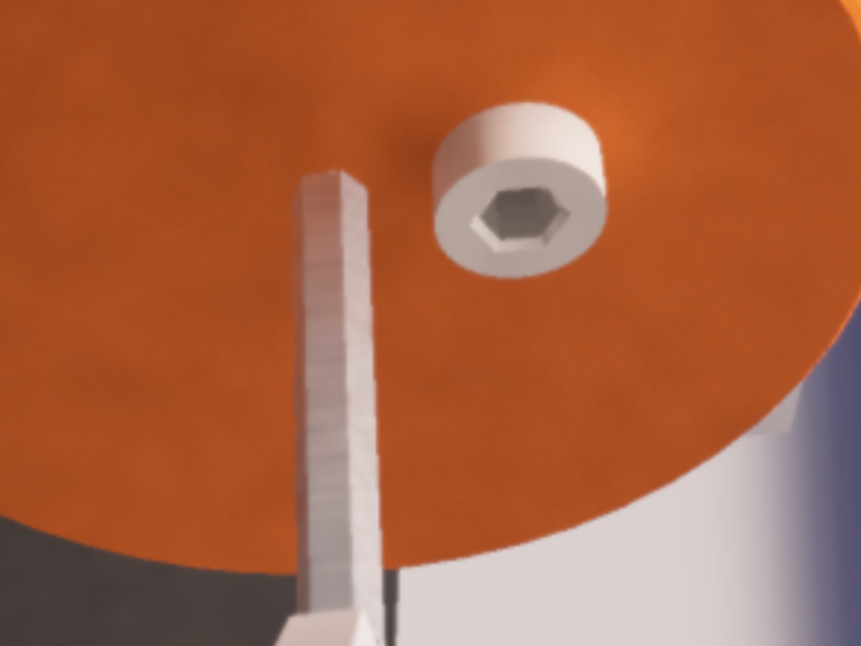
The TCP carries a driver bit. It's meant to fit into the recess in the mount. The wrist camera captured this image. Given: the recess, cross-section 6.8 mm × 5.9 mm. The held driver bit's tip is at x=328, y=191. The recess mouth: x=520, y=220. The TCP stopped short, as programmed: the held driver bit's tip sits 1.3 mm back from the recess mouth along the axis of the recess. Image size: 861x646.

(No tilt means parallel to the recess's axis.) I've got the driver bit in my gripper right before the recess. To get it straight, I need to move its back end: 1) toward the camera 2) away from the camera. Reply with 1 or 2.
1
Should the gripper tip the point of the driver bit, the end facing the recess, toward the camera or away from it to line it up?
Away from it
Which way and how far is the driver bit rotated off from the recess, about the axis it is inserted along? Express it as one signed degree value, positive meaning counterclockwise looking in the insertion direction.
+6°
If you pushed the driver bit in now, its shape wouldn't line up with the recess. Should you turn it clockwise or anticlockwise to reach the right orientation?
Turn it clockwise.
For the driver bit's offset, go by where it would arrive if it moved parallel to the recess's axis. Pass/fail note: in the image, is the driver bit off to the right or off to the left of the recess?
Off to the left
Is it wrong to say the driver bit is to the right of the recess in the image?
Yes
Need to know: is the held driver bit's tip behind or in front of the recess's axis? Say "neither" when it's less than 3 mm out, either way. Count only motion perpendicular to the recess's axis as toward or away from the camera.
in front
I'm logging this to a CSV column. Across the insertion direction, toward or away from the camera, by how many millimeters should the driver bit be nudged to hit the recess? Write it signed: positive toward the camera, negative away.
-6.3
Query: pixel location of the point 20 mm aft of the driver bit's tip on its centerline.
x=334, y=403
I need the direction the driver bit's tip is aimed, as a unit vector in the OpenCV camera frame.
[-0.01, -0.91, 0.41]
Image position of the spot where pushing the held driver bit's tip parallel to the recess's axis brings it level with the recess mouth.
x=328, y=179
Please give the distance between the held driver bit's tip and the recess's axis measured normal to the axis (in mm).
16.7
